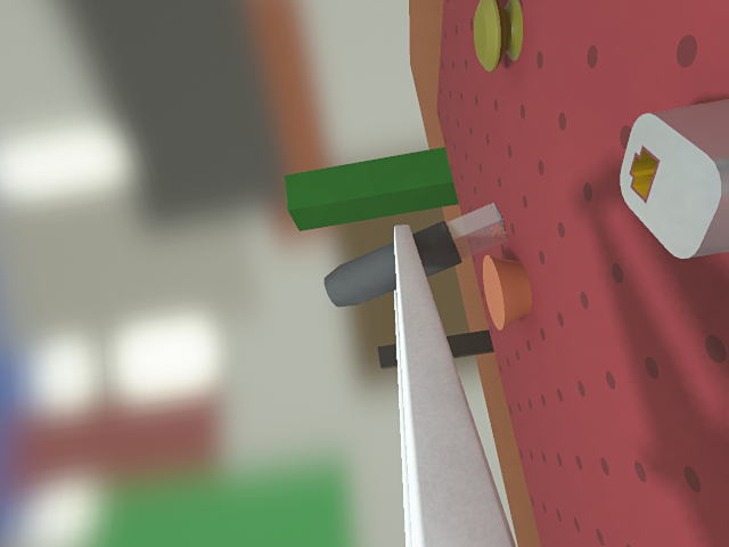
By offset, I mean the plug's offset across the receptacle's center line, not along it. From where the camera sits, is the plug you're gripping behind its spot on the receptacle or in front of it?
Behind
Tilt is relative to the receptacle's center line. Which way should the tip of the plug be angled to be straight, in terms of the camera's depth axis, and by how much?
Away from the camera, 8°
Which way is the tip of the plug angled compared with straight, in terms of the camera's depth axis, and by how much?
Toward the camera, 8°
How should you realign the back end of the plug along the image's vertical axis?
Tilt it up
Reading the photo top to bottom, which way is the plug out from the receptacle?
Toward the bottom
